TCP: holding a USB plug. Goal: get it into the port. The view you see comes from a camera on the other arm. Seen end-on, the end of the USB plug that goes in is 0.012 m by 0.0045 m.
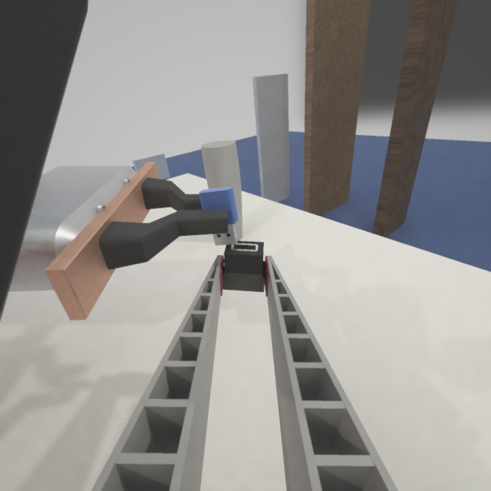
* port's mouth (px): (244, 247)
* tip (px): (226, 243)
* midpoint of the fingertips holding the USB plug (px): (227, 212)
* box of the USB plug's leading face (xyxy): [215, 240, 238, 245]
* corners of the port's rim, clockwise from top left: (233, 244), (255, 245), (255, 250), (232, 249)
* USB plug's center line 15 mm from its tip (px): (221, 217)
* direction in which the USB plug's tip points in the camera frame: [0.16, 0.90, 0.41]
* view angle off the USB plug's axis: 67°
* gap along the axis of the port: 1.7 mm
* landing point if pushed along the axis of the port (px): (226, 245)
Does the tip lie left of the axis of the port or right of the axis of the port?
left
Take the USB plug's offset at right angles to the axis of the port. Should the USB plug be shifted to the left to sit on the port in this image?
No
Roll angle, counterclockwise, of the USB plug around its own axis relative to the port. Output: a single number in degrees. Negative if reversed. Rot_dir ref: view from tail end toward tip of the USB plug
-5
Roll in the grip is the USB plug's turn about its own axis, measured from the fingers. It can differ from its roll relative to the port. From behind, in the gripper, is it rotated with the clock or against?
with
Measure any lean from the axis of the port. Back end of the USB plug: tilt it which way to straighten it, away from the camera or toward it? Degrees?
Toward the camera, 9°
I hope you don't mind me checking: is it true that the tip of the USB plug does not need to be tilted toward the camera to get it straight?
Yes
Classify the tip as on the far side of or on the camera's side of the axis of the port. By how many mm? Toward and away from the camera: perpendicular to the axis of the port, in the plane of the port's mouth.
1.5 mm to the far side
